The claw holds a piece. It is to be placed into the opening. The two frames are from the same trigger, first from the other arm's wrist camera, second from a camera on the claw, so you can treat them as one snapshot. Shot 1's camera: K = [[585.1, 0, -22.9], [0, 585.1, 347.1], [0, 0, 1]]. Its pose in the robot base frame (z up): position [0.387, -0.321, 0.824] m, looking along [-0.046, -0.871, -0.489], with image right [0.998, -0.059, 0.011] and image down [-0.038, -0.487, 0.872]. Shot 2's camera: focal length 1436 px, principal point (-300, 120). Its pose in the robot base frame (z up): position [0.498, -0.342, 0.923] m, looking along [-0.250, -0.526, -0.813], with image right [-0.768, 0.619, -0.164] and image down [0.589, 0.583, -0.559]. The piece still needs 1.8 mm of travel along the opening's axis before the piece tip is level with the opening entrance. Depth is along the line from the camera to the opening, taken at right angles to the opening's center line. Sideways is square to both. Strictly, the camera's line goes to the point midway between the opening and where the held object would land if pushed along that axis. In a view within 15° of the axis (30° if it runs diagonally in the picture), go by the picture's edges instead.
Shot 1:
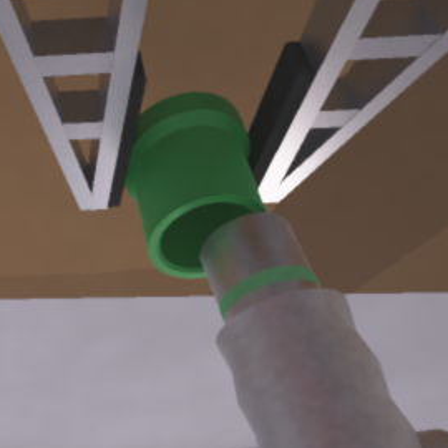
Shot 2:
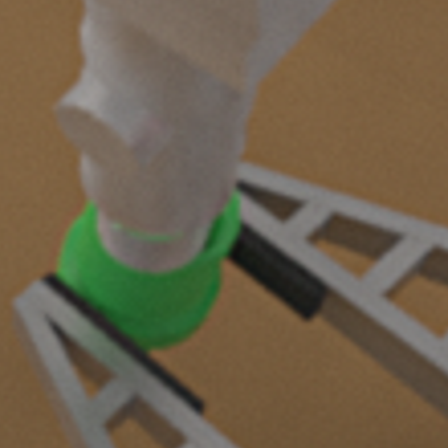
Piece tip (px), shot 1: (242, 241)
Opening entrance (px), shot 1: (207, 240)
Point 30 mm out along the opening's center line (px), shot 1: (261, 419)
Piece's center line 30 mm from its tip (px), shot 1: (326, 432)
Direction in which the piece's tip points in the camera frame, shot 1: [-0.10, -0.85, 0.51]
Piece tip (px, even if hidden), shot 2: (152, 225)
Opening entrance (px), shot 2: (166, 203)
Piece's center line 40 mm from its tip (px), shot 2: (171, 43)
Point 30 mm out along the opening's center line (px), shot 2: (219, 68)
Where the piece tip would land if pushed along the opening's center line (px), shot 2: (149, 232)
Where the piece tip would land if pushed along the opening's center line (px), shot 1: (239, 232)
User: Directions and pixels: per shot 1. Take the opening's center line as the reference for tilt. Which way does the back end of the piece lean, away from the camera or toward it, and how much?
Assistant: Away from the camera, 6 degrees.
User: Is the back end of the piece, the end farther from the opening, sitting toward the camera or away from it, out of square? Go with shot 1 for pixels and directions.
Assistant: Away from it
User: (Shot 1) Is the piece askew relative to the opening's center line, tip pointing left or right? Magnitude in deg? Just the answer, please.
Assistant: Left, 3°
